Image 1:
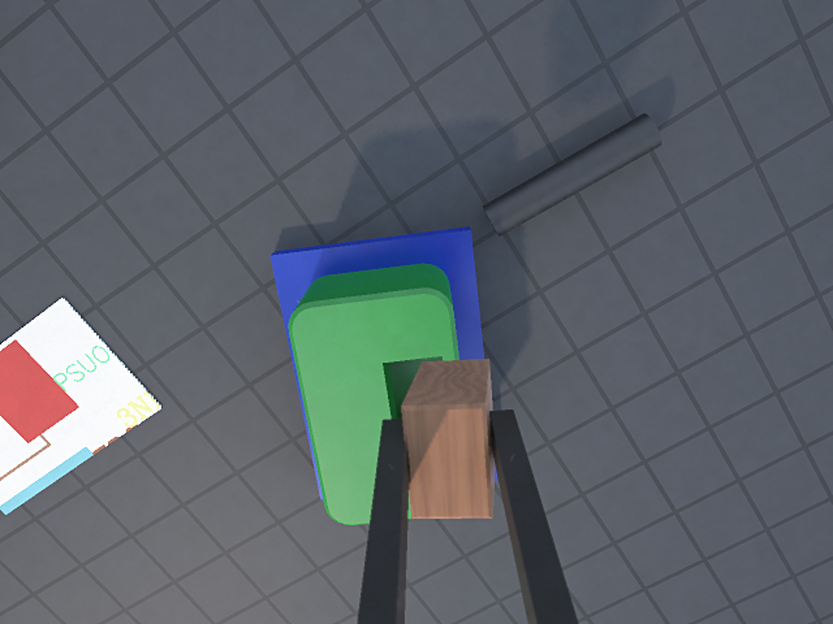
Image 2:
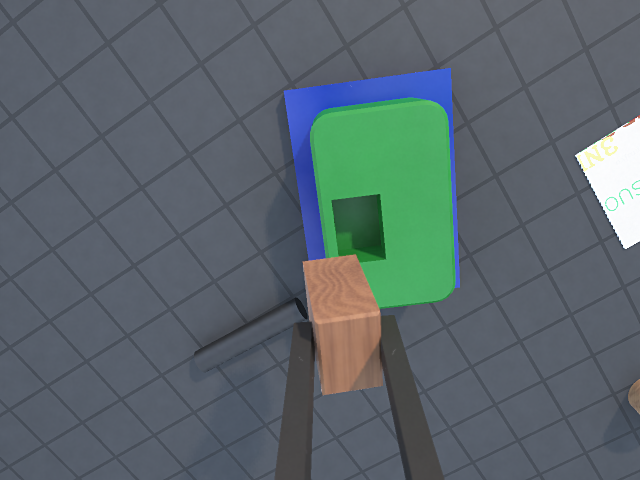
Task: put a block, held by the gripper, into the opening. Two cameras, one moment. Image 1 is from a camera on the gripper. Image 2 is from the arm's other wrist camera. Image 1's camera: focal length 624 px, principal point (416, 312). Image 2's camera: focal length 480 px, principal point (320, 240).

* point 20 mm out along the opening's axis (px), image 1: (417, 429)
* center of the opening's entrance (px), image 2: (359, 230)
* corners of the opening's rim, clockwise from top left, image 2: (331, 200), (380, 193), (386, 259), (339, 265)
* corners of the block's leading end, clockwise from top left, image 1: (425, 363), (486, 361), (492, 448), (432, 449)
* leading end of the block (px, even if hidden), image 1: (459, 406)
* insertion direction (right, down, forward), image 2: [0.01, -0.31, 0.95]
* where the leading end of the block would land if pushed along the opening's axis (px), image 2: (330, 259)

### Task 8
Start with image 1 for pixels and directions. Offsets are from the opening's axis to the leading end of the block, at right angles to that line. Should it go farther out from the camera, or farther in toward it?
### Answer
Farther out from the camera, 11.5 mm.

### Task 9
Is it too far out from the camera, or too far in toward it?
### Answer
Too far in toward the camera, 11.5 mm.
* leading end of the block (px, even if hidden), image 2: (331, 290)
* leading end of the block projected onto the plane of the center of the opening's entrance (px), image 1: (453, 362)

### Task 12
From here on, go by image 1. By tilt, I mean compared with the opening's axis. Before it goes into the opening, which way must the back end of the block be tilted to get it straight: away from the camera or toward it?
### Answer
The back end must be tilted 7° away from the camera.

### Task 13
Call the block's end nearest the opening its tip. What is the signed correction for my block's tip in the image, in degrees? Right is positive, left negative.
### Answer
-7°

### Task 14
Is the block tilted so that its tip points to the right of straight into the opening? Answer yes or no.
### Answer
yes
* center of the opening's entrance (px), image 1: (417, 398)
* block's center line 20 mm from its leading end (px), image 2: (341, 324)
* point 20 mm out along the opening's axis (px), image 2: (363, 247)
